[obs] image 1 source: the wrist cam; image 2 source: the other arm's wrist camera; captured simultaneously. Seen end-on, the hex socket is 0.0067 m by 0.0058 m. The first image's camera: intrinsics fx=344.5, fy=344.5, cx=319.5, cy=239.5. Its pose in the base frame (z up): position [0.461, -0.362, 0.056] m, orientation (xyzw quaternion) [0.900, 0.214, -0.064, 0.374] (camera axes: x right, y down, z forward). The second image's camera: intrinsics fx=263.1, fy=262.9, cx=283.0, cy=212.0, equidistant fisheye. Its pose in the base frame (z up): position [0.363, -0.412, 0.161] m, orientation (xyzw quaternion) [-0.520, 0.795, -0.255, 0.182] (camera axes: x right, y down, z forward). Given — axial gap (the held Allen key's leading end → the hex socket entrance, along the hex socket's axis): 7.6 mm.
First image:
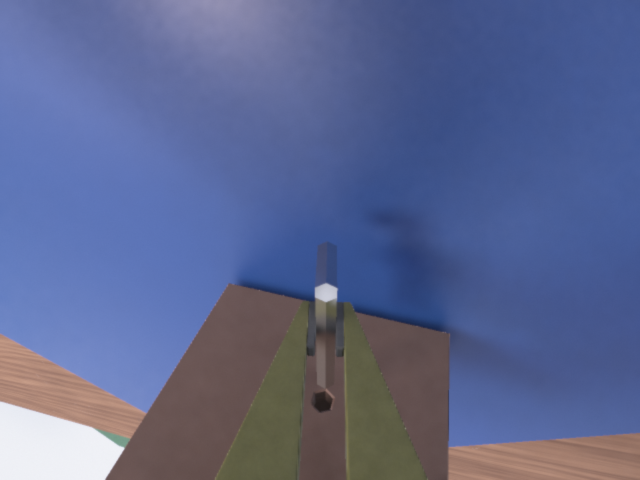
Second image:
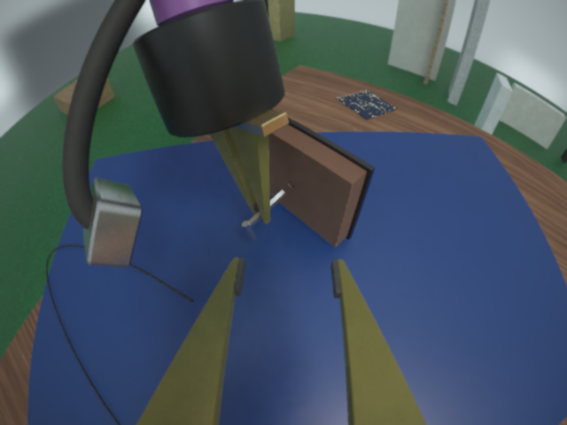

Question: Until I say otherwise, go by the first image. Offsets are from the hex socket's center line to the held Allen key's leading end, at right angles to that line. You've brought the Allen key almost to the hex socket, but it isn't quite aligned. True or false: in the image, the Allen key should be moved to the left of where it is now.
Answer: True
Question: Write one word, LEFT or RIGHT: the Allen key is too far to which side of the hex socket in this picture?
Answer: RIGHT
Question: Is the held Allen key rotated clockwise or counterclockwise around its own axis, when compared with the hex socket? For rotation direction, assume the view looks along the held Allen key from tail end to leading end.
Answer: counterclockwise
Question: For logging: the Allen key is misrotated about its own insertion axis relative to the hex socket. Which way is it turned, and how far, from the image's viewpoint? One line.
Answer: counterclockwise 14 degrees
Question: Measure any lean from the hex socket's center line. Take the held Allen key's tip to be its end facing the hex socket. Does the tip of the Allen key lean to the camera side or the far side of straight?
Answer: It leans to the camera side, by 7°.
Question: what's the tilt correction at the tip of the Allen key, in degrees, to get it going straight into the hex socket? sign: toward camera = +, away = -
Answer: -7°
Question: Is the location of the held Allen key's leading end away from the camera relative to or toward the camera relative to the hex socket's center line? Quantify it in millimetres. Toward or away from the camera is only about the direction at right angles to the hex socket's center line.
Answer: 2.7 mm away
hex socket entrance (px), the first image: (322, 400)
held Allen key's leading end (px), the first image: (325, 380)
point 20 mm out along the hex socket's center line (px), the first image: (322, 368)
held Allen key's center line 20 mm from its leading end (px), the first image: (325, 336)
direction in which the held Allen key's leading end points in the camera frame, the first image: [0.01, 0.82, 0.57]
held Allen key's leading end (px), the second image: (283, 192)
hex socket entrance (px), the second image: (290, 184)
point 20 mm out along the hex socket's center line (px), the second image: (271, 198)
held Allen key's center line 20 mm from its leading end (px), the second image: (265, 209)
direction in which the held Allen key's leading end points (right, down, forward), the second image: [0.69, -0.66, 0.31]
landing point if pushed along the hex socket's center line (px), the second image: (290, 186)
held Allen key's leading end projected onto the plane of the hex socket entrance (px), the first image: (325, 391)
